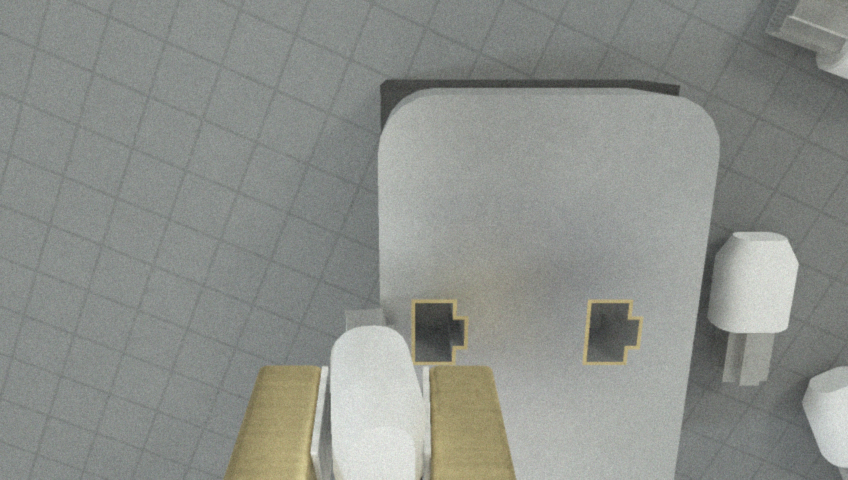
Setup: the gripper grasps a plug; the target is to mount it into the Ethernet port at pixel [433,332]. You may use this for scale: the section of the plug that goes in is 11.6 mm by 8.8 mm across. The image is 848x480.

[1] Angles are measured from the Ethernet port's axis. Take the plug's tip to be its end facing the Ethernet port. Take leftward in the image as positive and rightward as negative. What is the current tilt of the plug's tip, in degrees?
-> 8°
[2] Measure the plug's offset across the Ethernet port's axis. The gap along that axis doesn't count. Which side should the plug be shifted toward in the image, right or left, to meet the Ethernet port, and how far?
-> Right, 12.7 mm
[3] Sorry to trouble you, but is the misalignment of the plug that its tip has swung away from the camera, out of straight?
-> Yes
